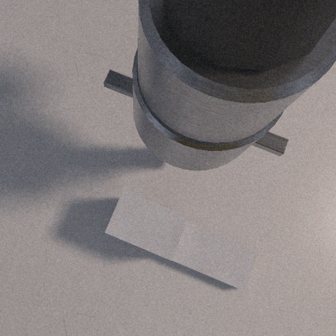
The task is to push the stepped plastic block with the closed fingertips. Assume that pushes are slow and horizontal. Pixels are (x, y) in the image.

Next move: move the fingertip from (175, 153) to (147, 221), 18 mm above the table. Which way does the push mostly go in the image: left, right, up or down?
down

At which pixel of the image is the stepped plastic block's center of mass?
(165, 234)

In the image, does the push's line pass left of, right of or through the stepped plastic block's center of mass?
Left of it

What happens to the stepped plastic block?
It slides, and turns counterclockwise by about 15° (seen from above).
